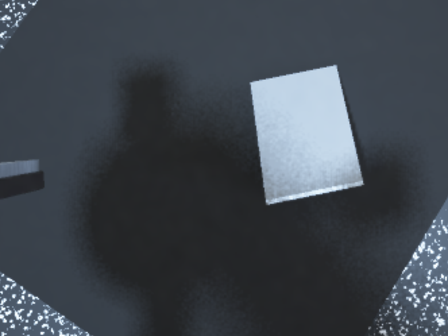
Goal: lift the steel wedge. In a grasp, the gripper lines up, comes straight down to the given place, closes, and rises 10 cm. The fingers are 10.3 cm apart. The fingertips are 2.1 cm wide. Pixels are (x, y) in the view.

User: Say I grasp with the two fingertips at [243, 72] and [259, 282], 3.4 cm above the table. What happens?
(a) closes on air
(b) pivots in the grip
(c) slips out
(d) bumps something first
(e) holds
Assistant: a
